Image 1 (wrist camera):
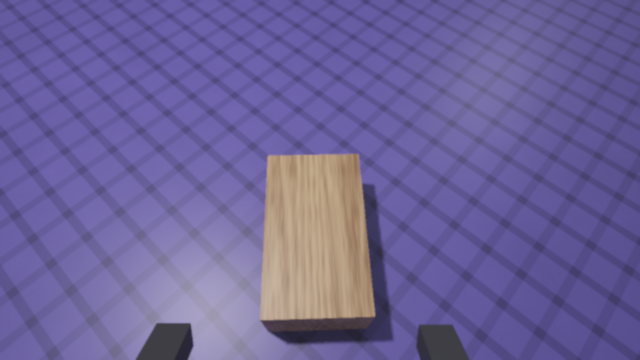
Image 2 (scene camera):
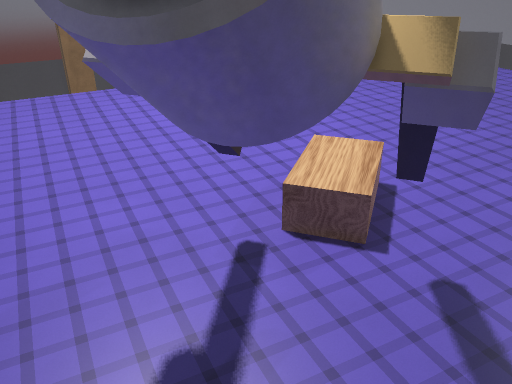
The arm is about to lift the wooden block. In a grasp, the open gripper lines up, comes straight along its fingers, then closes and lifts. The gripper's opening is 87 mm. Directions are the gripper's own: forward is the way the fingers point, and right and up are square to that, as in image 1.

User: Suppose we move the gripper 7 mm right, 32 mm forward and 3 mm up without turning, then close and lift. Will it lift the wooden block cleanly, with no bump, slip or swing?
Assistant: No

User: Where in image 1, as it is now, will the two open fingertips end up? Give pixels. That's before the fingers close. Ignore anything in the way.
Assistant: [229, 278] and [416, 279]

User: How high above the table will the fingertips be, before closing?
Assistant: 38 mm

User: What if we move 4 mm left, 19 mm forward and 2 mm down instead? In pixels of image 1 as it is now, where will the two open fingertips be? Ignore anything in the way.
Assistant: [197, 305] and [396, 307]

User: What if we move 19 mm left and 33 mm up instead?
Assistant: [130, 258] and [373, 259]

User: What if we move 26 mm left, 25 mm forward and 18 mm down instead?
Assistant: [158, 325] and [345, 326]
